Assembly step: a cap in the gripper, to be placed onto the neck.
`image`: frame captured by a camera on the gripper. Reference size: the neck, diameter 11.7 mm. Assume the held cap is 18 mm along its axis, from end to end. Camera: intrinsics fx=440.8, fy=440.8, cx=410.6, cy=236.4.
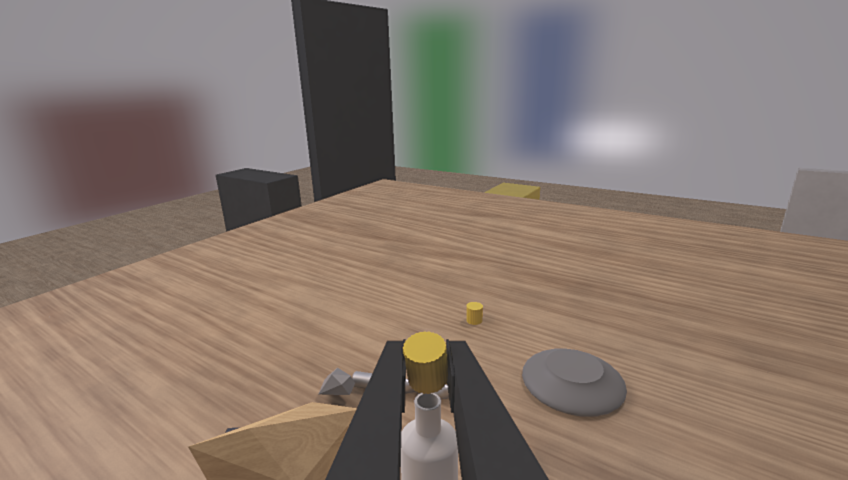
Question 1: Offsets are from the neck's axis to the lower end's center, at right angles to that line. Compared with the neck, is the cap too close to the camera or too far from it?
Too close

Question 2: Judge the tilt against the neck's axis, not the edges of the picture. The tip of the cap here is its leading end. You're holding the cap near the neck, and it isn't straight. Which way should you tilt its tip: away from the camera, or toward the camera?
toward

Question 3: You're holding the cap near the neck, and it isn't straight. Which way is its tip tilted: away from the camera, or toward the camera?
away

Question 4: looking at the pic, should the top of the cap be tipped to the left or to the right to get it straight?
right

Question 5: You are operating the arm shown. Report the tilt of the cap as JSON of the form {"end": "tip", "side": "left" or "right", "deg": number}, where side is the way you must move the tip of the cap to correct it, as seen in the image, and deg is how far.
{"end": "tip", "side": "left", "deg": 4}
